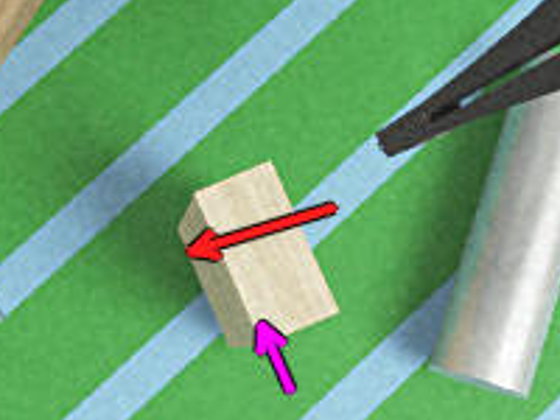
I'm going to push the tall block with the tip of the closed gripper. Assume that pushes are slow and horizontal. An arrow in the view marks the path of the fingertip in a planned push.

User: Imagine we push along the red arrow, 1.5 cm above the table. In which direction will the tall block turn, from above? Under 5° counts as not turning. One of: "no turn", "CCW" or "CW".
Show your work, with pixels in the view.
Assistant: The push goes from (332, 208) to (192, 251).
In the view, it goes mostly left.
The center of mass is at (247, 265). Projected to the push's height, it's at (238, 271).
The push's line passes above the center of mass.
Pushing left, above the center of mass, turns it counterclockwise.
Answer: CCW
